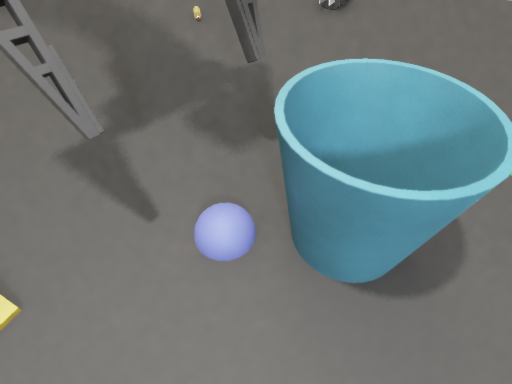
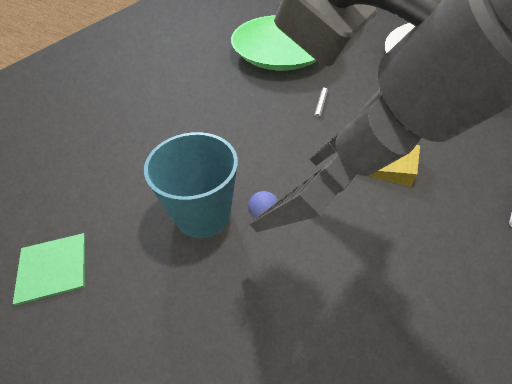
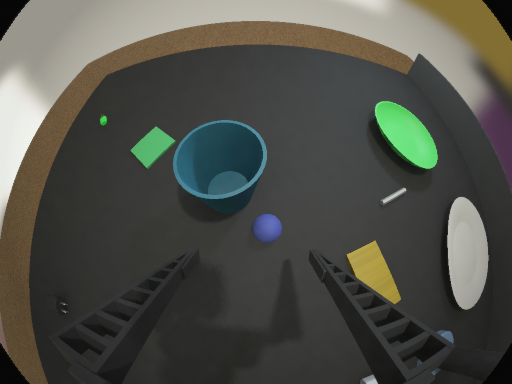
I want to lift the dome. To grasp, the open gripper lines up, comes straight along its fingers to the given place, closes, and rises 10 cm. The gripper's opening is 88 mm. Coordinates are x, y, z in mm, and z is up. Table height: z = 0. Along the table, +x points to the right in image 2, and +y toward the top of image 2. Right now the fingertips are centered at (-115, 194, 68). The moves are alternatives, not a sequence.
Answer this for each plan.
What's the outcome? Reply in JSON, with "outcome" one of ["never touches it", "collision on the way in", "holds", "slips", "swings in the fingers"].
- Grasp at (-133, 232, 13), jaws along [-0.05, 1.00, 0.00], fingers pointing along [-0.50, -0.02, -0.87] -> {"outcome": "slips"}
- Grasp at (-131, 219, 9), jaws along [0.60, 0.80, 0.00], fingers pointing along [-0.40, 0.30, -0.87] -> {"outcome": "slips"}
